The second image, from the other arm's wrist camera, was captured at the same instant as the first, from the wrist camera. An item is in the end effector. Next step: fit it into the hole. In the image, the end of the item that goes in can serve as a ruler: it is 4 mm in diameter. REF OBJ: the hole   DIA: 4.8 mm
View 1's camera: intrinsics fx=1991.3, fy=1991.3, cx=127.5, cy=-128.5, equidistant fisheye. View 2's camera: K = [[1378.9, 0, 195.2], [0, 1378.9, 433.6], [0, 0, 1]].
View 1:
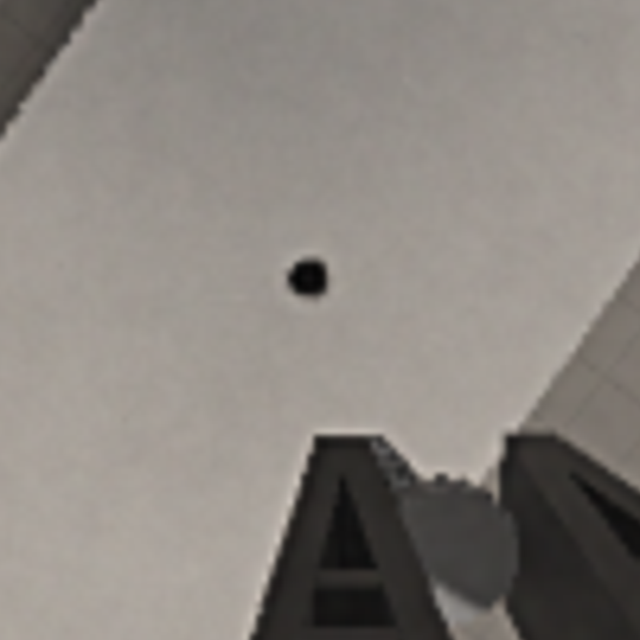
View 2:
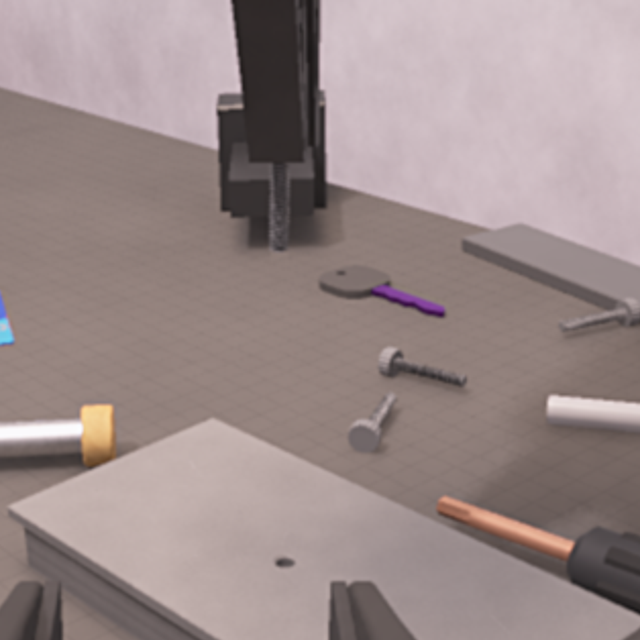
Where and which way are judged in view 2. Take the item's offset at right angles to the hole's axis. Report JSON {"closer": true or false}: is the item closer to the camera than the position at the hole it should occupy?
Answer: {"closer": false}
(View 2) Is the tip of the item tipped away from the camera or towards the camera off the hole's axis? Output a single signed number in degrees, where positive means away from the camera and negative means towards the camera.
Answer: 3
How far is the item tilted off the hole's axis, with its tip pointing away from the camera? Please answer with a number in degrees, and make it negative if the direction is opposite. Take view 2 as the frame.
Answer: 3
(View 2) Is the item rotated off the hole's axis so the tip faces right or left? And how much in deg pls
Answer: left, 2 degrees
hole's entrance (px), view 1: [309, 279]
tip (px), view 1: [370, 457]
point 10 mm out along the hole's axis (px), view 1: [319, 295]
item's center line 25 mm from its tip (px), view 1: [436, 540]
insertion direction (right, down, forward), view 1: [-0.02, 0.02, 1.00]
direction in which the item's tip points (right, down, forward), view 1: [-0.06, 0.06, 1.00]
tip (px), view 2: [279, 249]
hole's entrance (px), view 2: [285, 561]
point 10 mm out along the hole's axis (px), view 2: [284, 524]
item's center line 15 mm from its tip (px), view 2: [279, 181]
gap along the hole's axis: 75.9 mm
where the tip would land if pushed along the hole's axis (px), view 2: [286, 553]
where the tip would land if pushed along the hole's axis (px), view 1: [279, 283]
